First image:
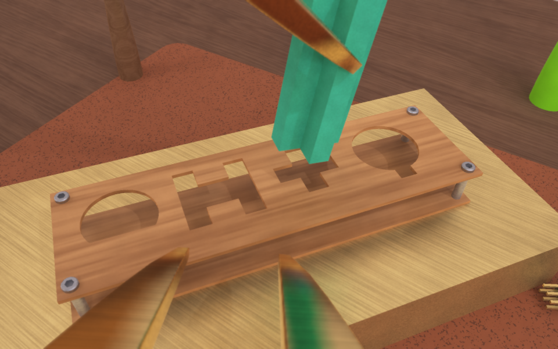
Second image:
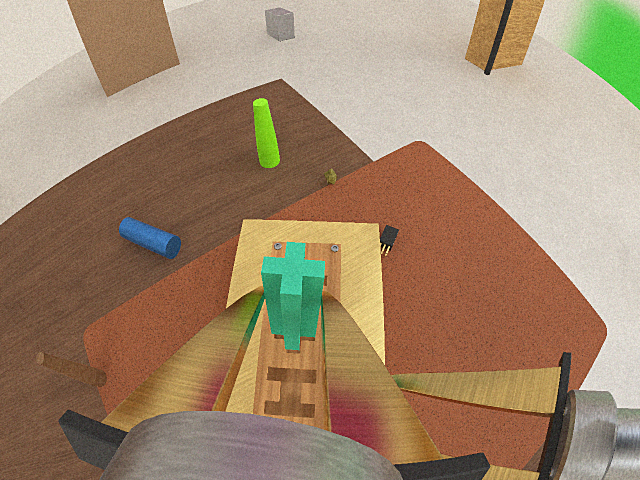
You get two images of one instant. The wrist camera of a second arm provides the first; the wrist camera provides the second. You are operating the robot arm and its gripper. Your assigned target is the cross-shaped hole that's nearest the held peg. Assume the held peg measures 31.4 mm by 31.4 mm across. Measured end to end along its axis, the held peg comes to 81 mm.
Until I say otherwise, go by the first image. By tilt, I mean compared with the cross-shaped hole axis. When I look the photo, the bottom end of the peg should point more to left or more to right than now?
right

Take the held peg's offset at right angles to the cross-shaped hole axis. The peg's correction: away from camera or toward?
Away from the camera.

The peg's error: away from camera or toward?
Toward the camera.

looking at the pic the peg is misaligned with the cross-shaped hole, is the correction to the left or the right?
to the right
